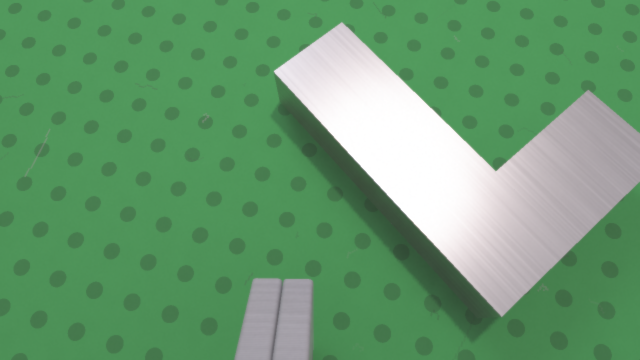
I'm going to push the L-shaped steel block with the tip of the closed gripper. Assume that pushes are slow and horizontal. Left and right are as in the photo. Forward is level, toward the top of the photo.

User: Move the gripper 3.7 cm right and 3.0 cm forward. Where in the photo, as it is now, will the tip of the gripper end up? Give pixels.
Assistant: (432, 187)

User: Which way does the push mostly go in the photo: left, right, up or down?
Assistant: right

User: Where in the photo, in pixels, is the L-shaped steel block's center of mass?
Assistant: (453, 167)

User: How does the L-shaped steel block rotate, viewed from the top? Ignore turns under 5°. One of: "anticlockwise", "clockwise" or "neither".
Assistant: neither
